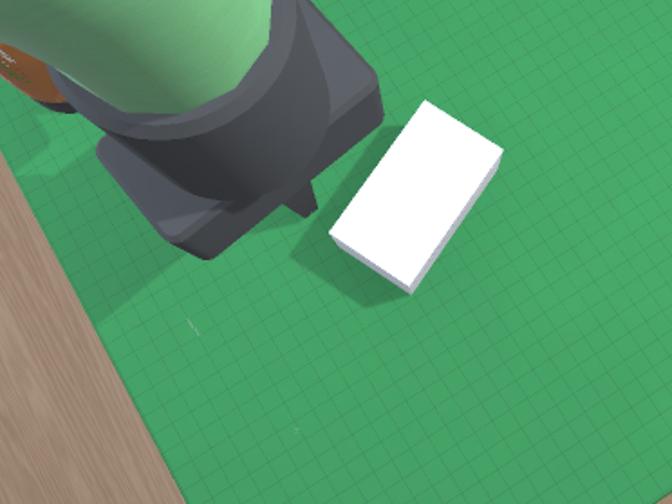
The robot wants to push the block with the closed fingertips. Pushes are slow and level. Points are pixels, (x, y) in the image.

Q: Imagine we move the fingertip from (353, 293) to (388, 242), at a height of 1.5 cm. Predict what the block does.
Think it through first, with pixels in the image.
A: In the image, it goes mostly up.
The center of mass is at (417, 199).
The push's line passes through the center of mass.
Pushing up, through the center of mass, slides it with almost no turn.
Answer: It slides along with almost no turn.
